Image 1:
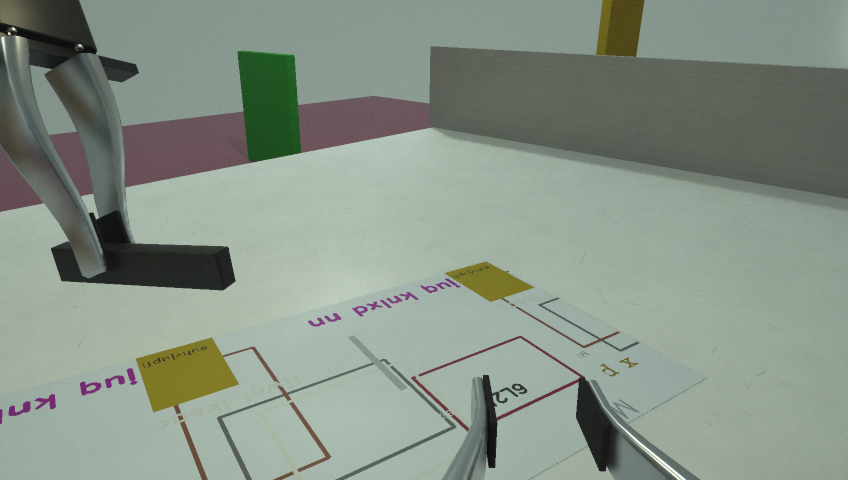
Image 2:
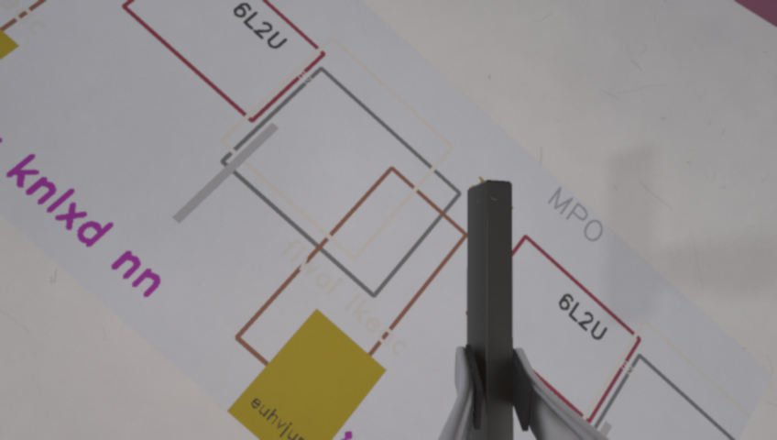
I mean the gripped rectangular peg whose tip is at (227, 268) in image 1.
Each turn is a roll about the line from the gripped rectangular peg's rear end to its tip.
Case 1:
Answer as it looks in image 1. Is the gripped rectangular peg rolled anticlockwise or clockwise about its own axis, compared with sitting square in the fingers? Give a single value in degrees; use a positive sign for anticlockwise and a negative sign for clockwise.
+14

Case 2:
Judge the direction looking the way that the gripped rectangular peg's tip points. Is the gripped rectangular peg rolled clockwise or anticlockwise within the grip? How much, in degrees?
clockwise, 14 deg

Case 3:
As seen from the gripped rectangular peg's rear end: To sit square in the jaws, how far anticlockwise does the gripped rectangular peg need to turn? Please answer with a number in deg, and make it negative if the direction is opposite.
+14
